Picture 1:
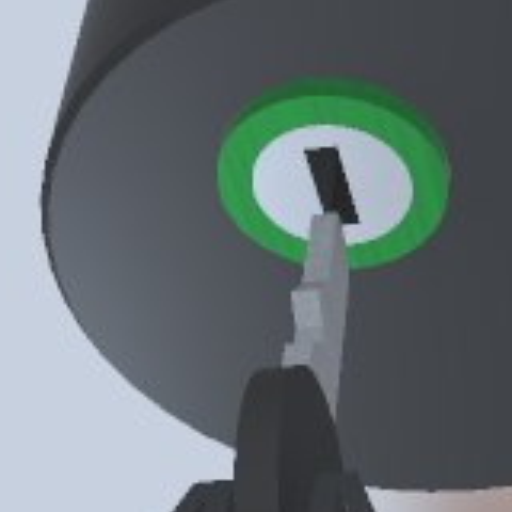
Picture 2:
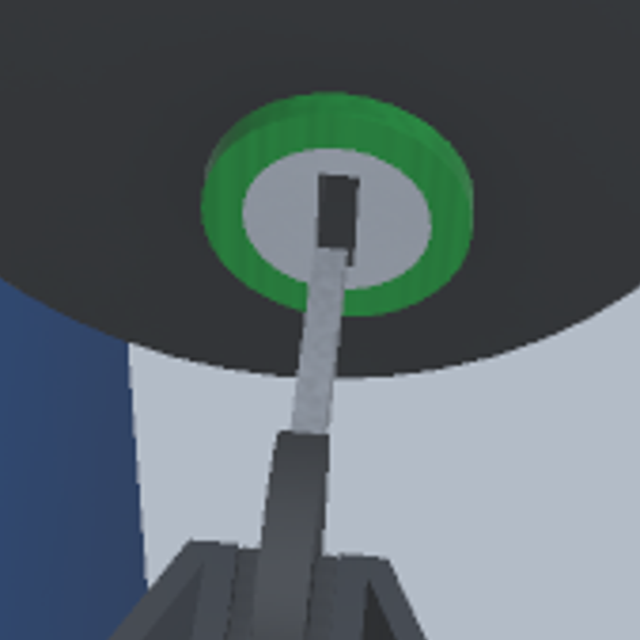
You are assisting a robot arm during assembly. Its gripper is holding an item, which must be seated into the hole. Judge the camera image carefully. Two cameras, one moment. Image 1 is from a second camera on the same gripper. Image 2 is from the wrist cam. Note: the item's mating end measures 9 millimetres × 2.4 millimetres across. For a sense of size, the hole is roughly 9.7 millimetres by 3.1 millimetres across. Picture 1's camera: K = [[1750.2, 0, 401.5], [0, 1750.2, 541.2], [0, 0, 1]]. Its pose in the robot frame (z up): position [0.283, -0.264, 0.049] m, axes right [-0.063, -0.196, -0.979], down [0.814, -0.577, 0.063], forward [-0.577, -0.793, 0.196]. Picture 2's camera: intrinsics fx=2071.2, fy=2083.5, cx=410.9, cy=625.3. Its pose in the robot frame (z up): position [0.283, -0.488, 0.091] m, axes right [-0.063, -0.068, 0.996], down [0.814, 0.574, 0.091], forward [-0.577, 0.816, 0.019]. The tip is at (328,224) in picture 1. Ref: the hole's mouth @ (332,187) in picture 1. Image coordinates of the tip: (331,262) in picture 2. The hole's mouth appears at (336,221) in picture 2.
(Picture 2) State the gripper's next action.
It's lined up and straight, so guide it straight in.
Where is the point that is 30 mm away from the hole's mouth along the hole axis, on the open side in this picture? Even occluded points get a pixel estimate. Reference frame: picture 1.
(301,438)
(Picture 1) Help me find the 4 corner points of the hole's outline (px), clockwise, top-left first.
(303,149), (337,145), (360,223), (327,226)
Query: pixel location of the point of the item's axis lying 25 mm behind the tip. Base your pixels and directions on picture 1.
(303,437)
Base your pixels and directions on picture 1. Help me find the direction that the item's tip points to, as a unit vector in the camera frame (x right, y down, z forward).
[0.06, -0.81, 0.58]
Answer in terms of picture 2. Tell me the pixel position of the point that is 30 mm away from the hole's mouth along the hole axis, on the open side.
(301,520)
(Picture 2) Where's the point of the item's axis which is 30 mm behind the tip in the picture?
(292,572)
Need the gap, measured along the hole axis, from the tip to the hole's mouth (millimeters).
4.7 mm
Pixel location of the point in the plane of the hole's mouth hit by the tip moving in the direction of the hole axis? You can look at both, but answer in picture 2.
(336,220)
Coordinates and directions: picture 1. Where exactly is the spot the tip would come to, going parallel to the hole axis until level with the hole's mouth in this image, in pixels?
(332,188)
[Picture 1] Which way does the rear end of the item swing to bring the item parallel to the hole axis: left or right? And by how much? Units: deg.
0 deg
